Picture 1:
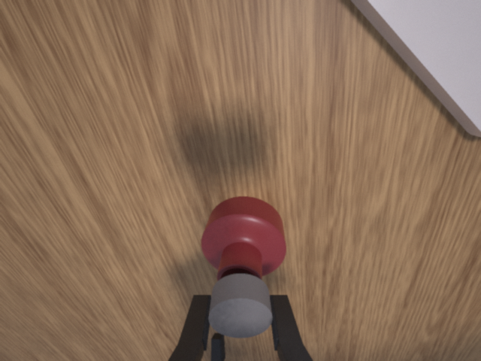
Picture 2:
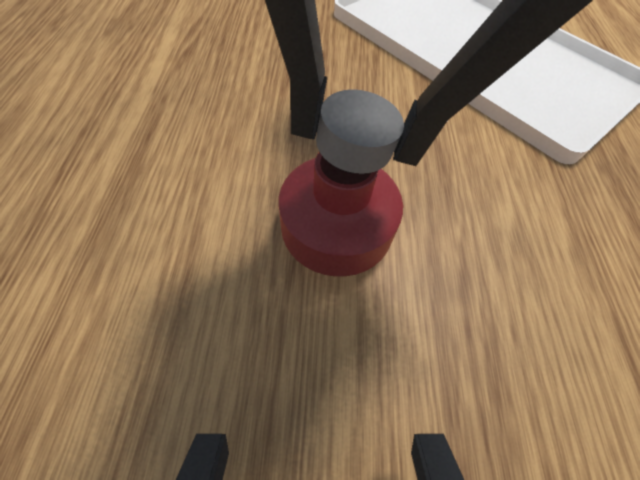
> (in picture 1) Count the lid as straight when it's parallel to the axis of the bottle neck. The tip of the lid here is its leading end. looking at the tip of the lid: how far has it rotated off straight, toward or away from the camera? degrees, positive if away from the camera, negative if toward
+3°
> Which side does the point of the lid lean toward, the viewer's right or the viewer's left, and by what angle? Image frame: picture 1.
The viewer's left, 6°
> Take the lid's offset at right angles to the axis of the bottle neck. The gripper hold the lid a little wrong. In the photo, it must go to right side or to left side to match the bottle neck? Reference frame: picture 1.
Left side
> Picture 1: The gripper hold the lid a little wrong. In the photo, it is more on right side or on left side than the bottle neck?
Right side
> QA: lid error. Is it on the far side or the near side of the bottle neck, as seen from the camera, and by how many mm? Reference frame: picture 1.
Near side, 3 mm
